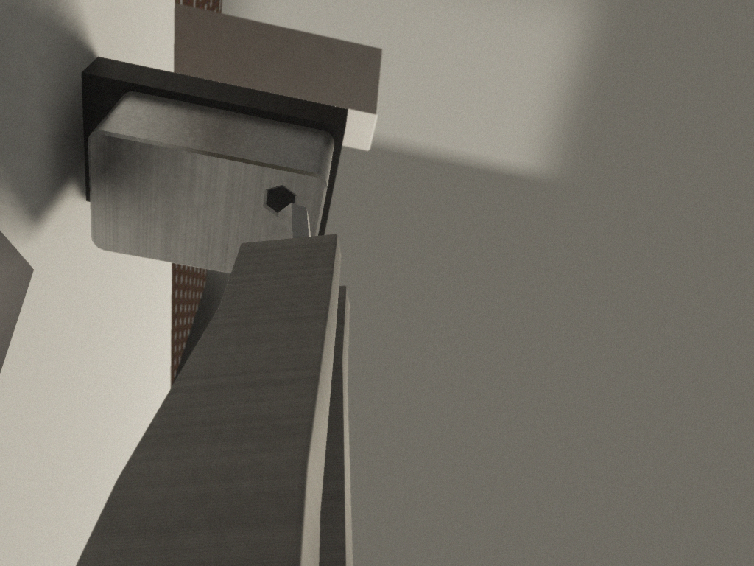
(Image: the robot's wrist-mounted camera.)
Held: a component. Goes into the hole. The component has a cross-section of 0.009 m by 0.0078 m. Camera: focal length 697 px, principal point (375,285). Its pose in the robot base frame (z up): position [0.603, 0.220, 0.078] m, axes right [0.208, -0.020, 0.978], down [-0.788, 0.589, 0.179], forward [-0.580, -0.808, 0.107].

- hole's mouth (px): (280,201)
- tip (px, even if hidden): (294,215)
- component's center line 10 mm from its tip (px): (295,235)
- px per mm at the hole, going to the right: 3.3
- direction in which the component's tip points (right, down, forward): [-0.12, -0.60, 0.79]
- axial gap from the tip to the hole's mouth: 1.91 cm
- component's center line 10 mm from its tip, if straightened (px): (289,234)
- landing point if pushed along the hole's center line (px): (301,183)
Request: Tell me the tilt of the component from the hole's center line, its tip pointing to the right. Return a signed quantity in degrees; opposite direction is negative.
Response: -8
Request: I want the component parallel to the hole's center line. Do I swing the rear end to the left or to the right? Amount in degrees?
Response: left, 8 degrees
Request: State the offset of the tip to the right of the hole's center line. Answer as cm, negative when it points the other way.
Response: 0.49
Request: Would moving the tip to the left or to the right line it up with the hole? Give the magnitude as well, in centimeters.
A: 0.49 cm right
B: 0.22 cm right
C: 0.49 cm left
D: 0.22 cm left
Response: C
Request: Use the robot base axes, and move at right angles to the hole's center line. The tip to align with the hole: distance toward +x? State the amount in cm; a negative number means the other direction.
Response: -0.74
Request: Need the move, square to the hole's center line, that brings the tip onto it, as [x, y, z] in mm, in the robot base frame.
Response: [-7.4, 0.0, -5.4]
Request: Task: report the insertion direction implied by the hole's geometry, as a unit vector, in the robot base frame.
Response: [0.00, -1.00, 0.00]
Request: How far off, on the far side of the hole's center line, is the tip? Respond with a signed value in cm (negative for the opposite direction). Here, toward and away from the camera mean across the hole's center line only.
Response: -0.78
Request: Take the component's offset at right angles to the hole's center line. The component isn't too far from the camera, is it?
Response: No, it isn't.
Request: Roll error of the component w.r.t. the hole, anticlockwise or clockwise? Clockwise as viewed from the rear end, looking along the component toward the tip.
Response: anticlockwise
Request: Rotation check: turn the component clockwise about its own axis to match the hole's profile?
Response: yes
